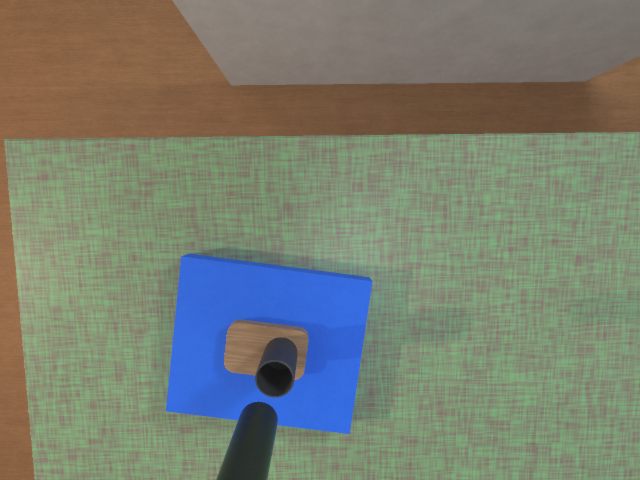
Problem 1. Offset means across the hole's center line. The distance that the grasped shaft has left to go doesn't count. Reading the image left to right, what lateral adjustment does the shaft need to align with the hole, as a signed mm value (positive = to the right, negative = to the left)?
+3.1 mm
